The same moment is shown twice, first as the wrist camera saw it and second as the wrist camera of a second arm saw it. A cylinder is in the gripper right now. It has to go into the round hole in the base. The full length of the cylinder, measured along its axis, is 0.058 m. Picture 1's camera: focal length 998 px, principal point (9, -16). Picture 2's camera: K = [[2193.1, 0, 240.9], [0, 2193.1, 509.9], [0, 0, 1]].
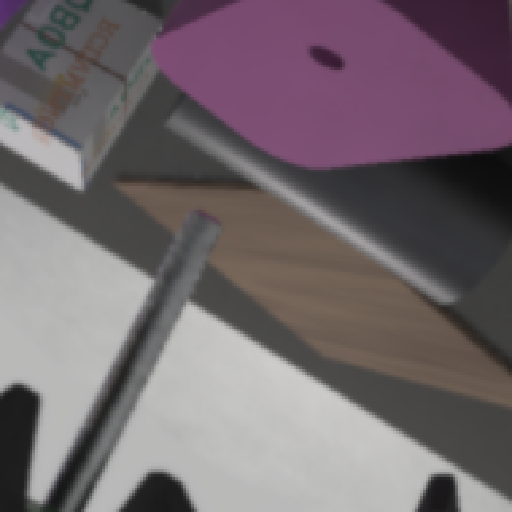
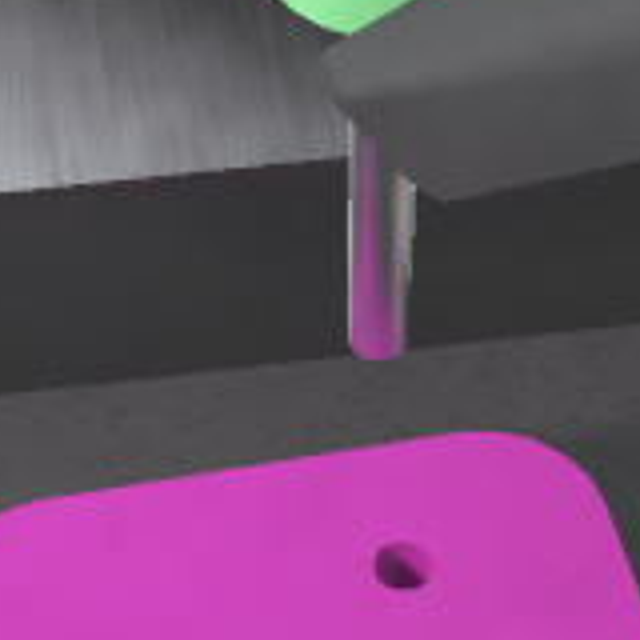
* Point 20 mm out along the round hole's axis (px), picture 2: (416, 407)
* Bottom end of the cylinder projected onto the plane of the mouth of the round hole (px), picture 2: (365, 550)
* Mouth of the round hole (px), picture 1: (326, 57)
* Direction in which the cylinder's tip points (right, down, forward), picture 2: [0.04, 0.54, 0.84]

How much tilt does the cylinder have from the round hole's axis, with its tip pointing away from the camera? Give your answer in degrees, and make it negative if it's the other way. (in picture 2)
5
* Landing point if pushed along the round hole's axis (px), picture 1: (301, 51)
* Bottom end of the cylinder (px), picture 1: (207, 216)

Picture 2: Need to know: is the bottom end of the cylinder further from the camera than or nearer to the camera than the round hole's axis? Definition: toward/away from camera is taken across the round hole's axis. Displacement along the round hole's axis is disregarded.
Further
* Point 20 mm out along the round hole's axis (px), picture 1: (254, 187)
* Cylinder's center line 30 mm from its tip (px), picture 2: (385, 45)
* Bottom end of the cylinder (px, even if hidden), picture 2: (378, 341)
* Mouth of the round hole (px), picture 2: (403, 565)

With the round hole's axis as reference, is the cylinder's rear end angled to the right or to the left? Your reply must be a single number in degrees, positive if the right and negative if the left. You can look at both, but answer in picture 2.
-1

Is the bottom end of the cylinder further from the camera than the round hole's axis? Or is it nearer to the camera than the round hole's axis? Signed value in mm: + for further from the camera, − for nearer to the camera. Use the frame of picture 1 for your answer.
1.7

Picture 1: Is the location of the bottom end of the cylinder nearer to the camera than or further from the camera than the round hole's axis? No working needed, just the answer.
Further
